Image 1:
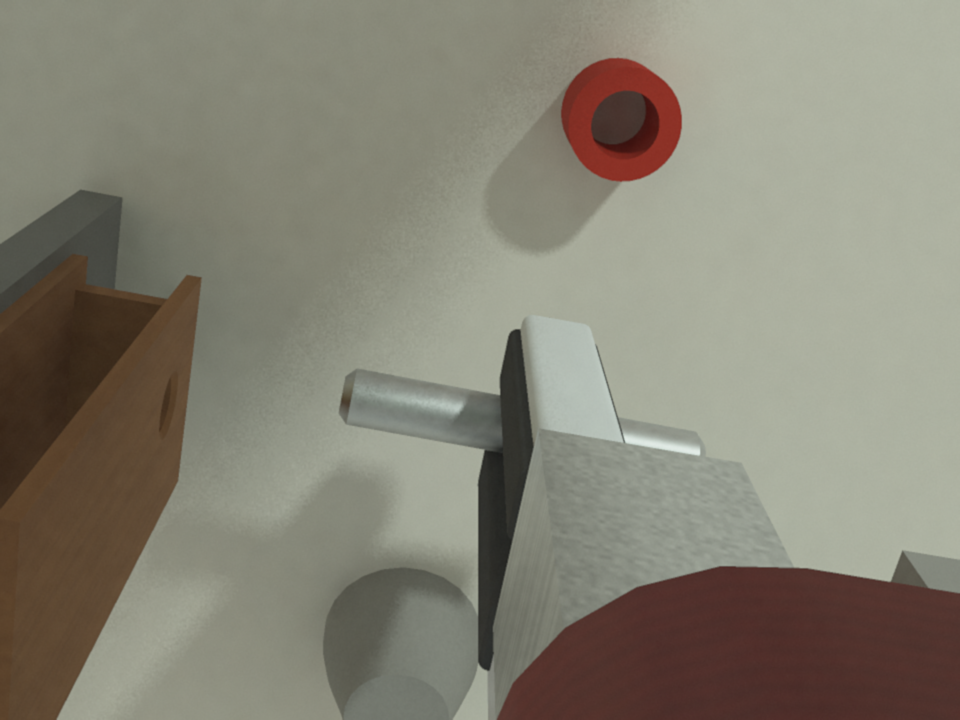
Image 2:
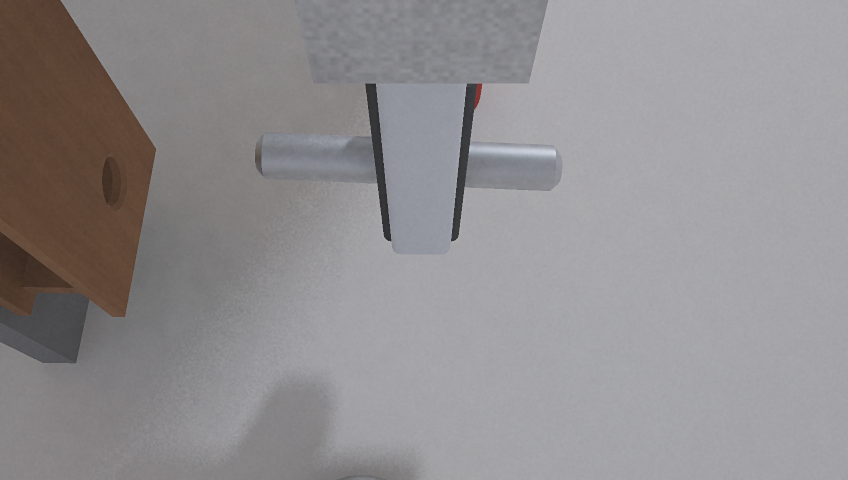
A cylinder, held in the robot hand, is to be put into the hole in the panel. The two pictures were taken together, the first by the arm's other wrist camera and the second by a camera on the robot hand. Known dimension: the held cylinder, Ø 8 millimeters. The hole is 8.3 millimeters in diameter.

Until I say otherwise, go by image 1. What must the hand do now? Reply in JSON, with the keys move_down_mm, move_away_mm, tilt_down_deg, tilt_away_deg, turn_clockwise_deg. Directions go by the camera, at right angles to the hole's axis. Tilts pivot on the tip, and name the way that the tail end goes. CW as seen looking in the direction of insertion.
{"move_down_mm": 5.5, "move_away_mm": 2.1, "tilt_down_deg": 0, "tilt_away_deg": -1, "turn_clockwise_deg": 0}
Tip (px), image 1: [341, 394]
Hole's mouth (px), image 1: [168, 404]
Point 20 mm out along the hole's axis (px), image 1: [312, 429]
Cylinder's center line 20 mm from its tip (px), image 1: [482, 420]
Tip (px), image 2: [258, 155]
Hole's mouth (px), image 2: [115, 181]
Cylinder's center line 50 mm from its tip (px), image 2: [547, 168]
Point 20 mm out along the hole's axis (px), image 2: [234, 183]
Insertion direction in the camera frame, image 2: [-1.00, -0.02, -0.01]
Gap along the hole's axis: 0.0232 m
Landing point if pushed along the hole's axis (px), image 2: [122, 152]
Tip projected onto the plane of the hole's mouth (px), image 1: [173, 365]
